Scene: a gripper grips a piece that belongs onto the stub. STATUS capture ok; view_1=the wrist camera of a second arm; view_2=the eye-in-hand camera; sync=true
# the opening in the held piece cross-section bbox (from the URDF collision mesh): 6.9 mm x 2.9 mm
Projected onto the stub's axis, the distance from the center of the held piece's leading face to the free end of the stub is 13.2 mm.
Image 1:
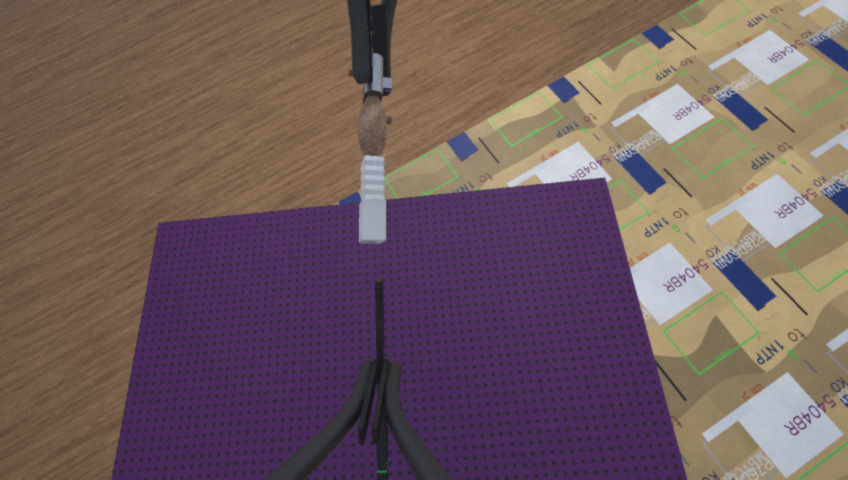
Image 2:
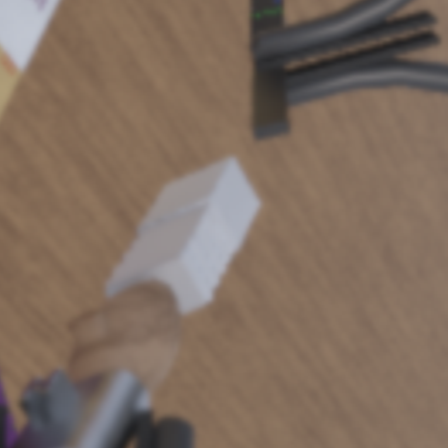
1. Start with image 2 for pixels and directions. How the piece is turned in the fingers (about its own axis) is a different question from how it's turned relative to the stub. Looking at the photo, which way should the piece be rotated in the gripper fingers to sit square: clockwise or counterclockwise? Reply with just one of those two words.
clockwise
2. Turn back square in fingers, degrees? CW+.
+31°
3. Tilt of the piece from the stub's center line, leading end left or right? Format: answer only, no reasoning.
Right
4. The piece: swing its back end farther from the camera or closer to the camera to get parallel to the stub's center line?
Closer
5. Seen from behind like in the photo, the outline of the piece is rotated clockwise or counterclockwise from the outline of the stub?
counterclockwise
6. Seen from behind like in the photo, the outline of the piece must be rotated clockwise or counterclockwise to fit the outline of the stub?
clockwise
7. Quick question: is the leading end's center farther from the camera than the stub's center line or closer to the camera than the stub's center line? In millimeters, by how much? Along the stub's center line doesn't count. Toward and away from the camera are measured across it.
7 mm farther
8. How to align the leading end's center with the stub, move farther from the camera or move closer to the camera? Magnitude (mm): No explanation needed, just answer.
7 mm closer
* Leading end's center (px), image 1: (372, 241)
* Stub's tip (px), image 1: (379, 279)
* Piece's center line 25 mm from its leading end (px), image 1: (372, 181)
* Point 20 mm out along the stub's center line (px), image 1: (378, 227)
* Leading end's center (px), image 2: (212, 194)
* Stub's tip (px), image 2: (271, 131)
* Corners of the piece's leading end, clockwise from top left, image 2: (164, 185), (233, 155), (261, 204), (191, 233)
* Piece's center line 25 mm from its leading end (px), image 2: (171, 267)
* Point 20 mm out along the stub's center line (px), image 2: (272, 173)
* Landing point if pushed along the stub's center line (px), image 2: (214, 166)
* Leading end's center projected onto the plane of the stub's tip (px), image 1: (372, 273)
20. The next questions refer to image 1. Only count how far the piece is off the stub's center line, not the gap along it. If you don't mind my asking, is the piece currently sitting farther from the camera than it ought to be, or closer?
farther
